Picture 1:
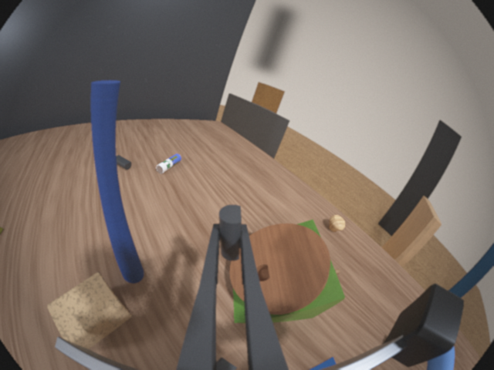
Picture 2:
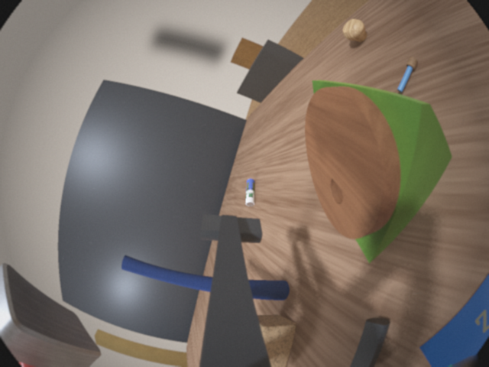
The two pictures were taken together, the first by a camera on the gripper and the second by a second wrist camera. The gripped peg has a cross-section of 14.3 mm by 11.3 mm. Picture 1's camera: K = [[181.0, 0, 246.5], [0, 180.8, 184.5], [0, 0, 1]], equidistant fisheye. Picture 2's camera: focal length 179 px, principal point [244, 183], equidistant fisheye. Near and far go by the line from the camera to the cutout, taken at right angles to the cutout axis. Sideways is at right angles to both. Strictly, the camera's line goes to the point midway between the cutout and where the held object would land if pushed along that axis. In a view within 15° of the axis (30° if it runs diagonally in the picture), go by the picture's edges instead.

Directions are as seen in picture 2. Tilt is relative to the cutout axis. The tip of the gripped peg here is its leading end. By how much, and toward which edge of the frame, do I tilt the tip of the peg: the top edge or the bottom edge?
16° toward the top edge
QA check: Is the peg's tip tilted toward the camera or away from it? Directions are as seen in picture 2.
The tip is tilted 15° away from the camera.
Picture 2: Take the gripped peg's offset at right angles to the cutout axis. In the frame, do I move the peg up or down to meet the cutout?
up
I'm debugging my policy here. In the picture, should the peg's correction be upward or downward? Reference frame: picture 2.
Upward
